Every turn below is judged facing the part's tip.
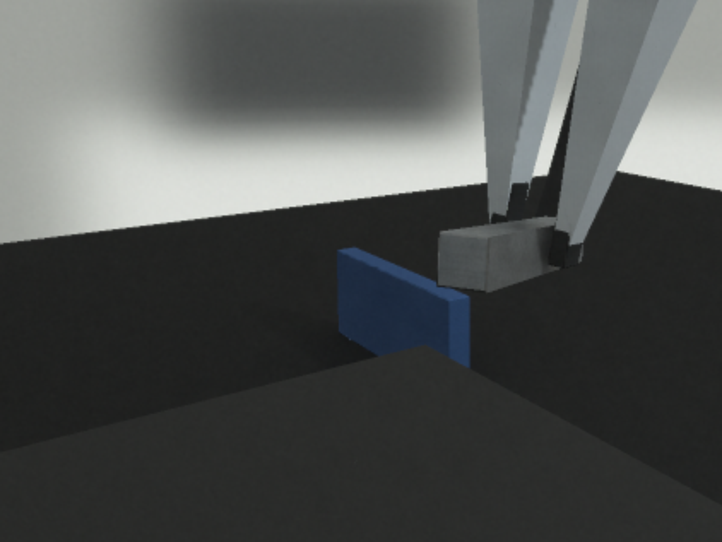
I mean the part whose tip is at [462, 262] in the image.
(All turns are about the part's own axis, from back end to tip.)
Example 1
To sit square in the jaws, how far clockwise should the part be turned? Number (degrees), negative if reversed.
9

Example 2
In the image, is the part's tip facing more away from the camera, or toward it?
Toward
